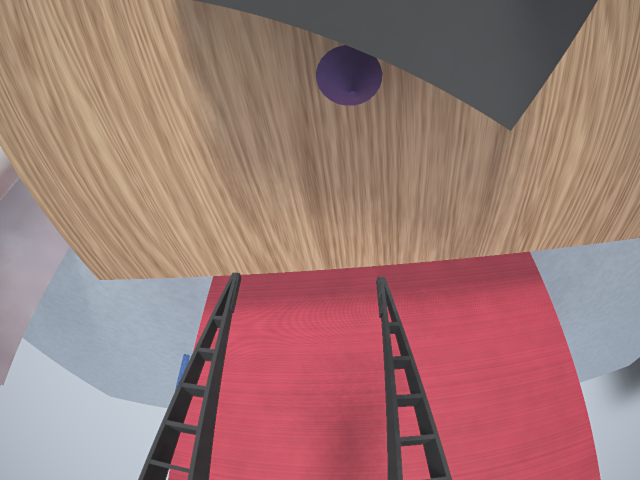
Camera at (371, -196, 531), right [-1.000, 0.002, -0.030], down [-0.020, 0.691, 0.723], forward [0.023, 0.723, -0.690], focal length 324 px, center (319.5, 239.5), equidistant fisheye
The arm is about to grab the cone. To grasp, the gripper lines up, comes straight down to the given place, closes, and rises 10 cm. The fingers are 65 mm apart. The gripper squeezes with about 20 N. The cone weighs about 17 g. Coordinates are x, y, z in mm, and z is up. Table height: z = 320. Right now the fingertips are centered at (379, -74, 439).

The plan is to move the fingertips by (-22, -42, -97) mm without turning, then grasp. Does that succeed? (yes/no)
no

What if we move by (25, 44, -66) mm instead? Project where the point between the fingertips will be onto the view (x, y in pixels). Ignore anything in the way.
(280, 240)

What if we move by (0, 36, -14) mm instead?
(311, 294)

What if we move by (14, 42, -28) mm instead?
(289, 282)

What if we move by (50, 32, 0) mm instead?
(222, 307)
